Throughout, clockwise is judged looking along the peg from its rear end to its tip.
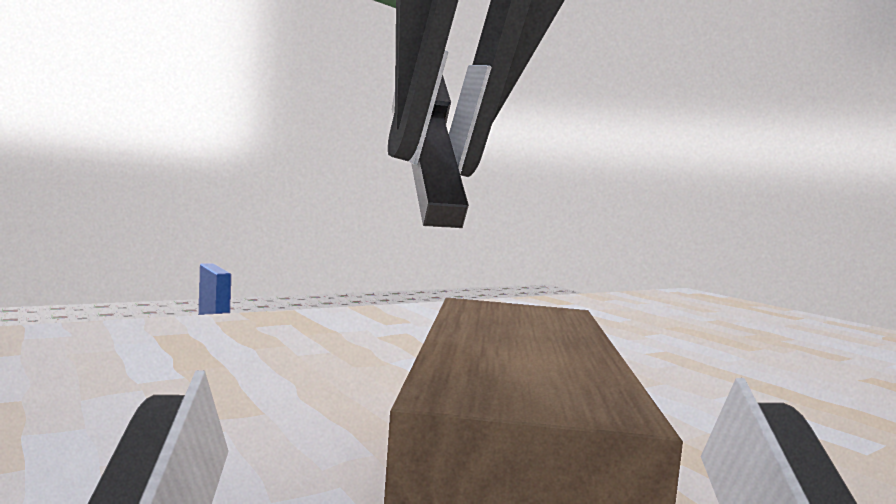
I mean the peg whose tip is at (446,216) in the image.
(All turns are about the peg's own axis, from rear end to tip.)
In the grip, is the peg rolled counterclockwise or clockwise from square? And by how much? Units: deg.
12 degrees clockwise
